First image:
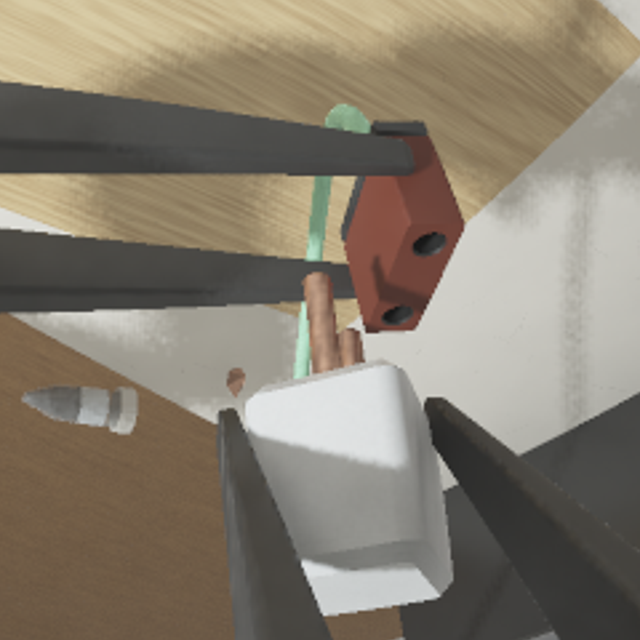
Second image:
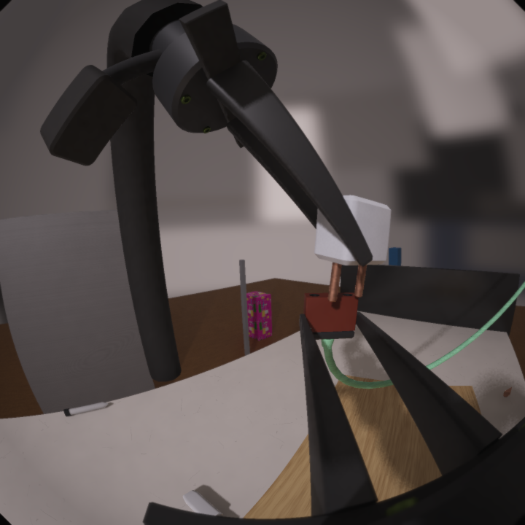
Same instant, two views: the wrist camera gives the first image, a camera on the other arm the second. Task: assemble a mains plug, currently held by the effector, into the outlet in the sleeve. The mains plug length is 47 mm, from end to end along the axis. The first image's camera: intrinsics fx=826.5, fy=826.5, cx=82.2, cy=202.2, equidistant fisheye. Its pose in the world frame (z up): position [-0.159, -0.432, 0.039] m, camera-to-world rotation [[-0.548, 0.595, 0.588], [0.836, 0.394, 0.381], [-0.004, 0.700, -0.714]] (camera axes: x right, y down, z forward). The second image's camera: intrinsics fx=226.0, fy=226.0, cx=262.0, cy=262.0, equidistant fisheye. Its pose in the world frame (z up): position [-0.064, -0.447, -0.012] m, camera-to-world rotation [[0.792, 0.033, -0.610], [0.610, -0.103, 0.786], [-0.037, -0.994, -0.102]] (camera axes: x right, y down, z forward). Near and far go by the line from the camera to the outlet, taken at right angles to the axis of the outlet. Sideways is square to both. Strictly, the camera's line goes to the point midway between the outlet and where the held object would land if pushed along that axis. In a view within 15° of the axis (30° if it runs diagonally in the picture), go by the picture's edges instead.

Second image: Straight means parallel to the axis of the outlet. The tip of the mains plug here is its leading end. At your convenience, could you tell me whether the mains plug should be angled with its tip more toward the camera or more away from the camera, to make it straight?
Toward
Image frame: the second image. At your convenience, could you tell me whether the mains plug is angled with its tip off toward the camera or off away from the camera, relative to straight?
Away
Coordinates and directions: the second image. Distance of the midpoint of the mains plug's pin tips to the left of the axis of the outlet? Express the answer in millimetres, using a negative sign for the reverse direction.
-7.7
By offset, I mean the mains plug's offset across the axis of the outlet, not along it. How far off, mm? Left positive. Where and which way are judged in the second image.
-7.7 mm
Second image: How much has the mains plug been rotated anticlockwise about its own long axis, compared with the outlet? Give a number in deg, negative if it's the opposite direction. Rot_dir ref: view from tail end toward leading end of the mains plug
29.3
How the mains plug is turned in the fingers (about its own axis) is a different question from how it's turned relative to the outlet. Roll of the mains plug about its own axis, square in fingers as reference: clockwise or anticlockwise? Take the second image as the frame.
anticlockwise
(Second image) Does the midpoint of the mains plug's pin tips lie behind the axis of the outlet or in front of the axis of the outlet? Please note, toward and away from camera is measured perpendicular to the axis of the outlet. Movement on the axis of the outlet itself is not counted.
in front
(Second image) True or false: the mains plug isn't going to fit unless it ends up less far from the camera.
False
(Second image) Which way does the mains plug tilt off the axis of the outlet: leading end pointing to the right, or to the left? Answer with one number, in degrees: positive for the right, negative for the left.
-4.5
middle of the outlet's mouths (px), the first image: (412, 282)
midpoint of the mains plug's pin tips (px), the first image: (333, 307)
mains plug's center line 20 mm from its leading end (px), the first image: (346, 418)
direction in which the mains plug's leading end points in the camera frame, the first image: [0.06, -0.77, 0.63]
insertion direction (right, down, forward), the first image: [0.00, -0.73, 0.68]
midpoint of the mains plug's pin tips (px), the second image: (345, 298)
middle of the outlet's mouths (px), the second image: (331, 295)
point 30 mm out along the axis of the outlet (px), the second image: (333, 239)
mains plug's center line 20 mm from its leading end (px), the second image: (351, 258)
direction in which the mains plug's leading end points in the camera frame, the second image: [-0.07, 0.98, 0.17]
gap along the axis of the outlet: 1.5 mm
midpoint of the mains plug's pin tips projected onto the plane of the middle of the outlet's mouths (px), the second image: (345, 301)
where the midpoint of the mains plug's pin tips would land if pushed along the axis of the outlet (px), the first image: (331, 299)
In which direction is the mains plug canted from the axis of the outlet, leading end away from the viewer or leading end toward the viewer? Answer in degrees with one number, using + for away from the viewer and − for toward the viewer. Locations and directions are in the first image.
-2.0
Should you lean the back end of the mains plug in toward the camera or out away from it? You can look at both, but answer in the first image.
toward
